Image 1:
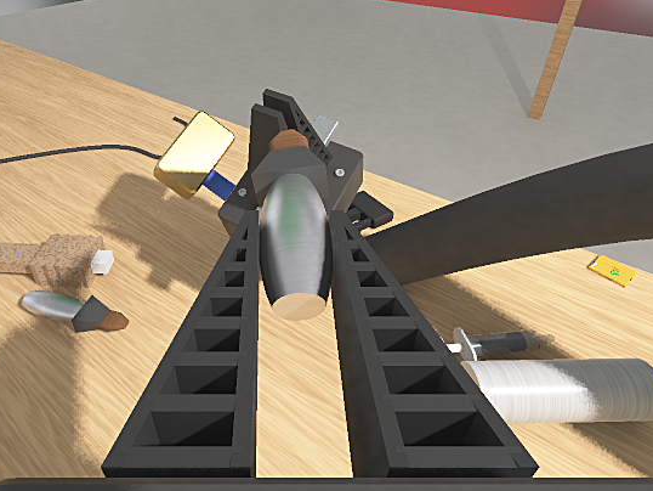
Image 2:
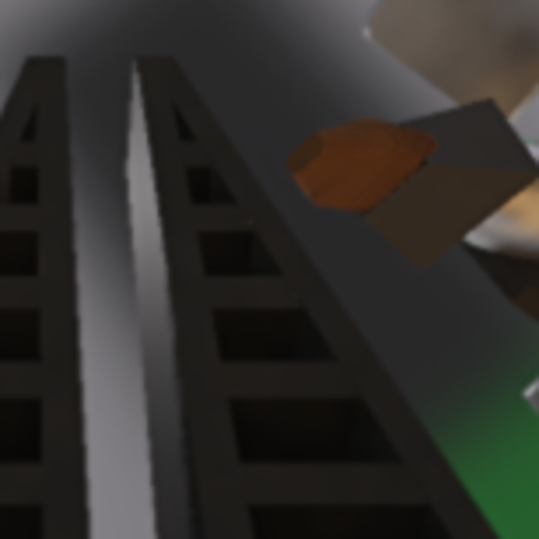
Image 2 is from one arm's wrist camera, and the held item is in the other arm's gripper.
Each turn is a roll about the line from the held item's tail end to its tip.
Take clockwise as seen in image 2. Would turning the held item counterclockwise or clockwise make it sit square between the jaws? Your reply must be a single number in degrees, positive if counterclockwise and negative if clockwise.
10

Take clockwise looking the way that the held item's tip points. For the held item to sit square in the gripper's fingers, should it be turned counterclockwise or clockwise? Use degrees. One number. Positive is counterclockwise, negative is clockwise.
-10

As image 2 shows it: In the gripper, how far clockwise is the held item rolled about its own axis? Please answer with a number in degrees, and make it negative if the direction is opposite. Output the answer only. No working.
10
